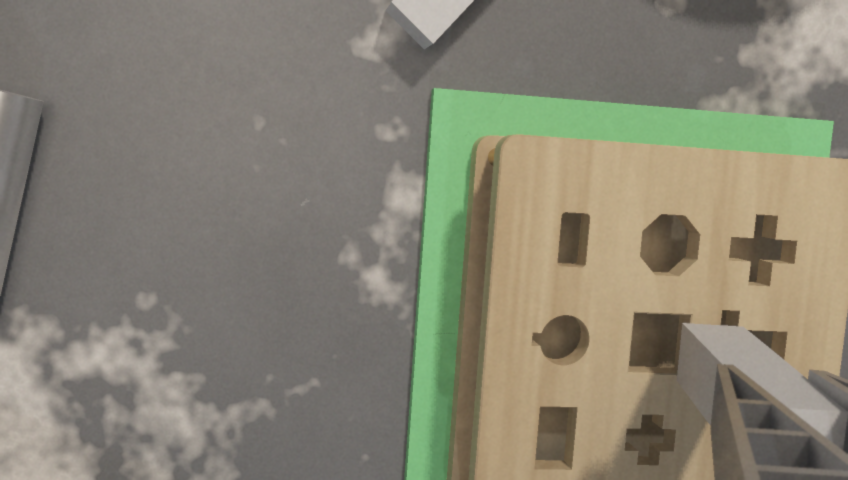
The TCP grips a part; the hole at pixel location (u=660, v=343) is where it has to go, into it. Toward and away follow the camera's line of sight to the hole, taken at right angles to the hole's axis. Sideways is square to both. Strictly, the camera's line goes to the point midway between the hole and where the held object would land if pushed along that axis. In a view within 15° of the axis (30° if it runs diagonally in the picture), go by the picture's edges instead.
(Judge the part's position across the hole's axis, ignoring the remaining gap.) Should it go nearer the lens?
Yes
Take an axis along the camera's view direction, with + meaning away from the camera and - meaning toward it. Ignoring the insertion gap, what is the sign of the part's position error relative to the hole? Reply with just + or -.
+
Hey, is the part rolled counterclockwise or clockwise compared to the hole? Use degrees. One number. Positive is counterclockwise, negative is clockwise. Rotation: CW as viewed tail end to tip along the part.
1
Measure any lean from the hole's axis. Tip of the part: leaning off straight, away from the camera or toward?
Away
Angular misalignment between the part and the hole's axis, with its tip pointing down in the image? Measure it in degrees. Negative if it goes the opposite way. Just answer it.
-8
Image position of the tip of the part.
(709, 353)
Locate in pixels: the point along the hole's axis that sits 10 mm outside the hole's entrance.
(678, 353)
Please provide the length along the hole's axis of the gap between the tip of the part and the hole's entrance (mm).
4.6 mm
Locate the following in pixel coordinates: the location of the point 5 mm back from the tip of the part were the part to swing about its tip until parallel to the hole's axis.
(720, 358)
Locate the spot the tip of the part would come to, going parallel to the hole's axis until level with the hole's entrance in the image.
(700, 349)
